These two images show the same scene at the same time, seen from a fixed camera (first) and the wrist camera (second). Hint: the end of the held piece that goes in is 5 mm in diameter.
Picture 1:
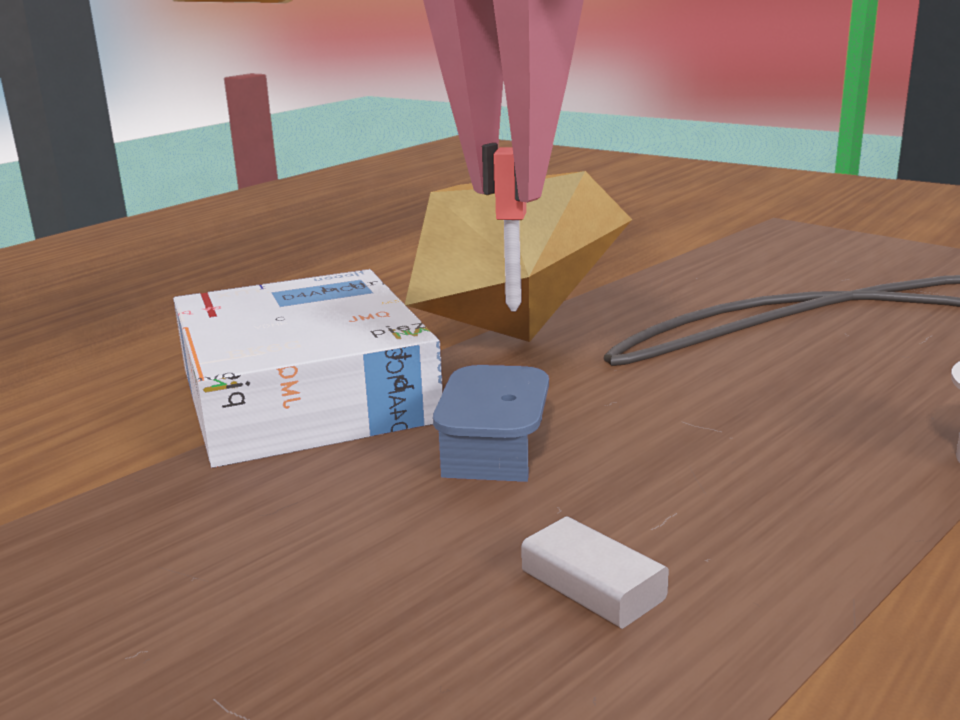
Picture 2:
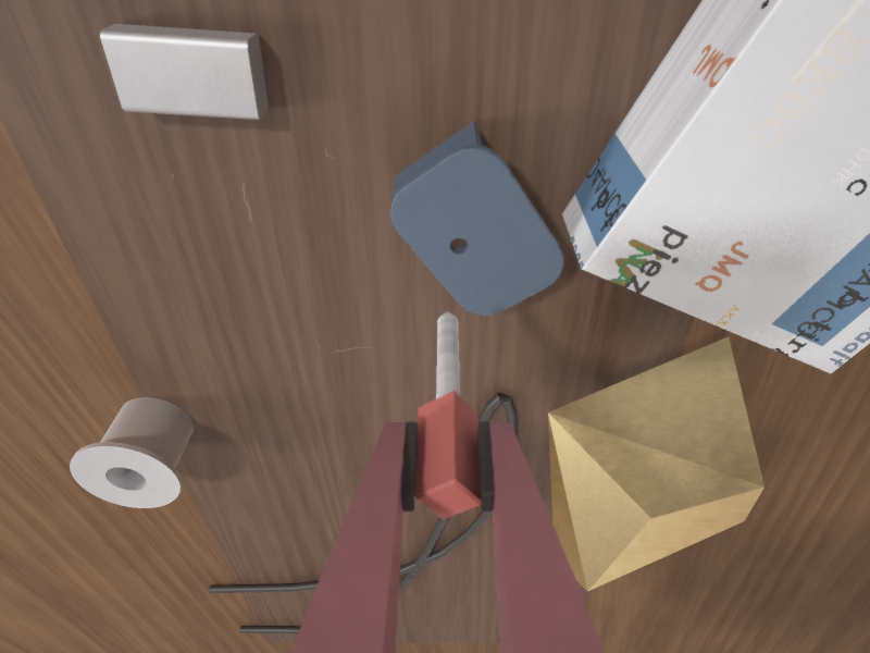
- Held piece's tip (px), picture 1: [513, 310]
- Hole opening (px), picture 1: [508, 397]
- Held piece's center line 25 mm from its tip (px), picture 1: [511, 237]
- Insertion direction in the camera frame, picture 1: [0.03, 0.92, 0.38]
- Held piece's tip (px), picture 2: [447, 314]
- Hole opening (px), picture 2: [459, 246]
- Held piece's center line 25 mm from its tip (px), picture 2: [448, 385]
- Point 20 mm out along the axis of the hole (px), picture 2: [460, 284]
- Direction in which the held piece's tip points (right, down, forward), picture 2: [0.00, -0.63, 0.78]
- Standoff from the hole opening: 33 mm
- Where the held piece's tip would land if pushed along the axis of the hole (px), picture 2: [447, 245]
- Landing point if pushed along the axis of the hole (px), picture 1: [515, 400]
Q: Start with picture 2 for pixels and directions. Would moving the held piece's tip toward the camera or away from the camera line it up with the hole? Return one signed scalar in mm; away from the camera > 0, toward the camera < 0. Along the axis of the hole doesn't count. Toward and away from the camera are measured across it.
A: 0
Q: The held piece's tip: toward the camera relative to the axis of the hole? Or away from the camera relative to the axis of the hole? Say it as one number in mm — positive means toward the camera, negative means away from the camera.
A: 0
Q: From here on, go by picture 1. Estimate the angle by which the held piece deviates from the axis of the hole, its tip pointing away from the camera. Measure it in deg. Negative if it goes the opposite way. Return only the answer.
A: 0
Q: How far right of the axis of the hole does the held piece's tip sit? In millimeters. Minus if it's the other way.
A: 2
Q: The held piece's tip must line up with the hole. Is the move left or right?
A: Left
